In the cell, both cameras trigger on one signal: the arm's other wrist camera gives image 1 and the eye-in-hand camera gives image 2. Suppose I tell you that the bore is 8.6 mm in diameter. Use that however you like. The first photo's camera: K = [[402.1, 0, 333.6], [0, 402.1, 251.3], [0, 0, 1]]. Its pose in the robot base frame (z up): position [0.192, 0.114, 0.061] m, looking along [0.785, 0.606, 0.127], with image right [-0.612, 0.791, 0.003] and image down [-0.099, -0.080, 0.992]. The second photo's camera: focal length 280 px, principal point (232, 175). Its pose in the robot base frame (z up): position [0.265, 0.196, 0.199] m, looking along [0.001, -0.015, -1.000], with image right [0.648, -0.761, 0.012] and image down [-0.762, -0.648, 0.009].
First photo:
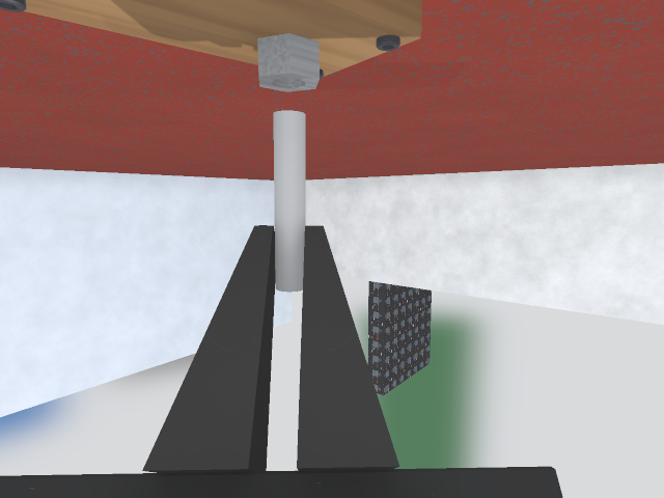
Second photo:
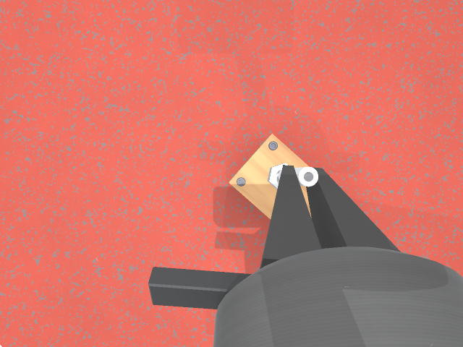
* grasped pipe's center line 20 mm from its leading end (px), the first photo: (289, 192)
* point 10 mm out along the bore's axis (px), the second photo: (286, 177)
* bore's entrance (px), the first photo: (288, 83)
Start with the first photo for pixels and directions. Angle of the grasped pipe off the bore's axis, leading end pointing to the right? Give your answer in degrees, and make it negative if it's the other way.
0.6
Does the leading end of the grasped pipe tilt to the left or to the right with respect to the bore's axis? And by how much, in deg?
0.6° right
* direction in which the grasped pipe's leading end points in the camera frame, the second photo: [-0.02, -0.01, 1.00]
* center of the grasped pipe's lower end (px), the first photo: (289, 113)
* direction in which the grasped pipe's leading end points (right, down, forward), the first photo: [0.01, -0.99, -0.13]
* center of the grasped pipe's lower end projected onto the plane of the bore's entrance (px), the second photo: (282, 175)
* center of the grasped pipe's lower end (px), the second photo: (285, 175)
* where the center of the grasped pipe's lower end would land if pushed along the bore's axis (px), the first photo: (288, 84)
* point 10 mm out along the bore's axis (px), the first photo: (289, 124)
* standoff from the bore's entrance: 7.3 mm
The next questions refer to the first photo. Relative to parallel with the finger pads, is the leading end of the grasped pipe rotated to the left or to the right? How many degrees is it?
0.0°
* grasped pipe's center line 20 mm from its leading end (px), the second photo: (293, 176)
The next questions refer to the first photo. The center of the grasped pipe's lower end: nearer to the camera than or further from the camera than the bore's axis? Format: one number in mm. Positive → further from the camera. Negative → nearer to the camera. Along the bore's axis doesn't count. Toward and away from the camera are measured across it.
0.7
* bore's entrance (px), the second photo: (282, 176)
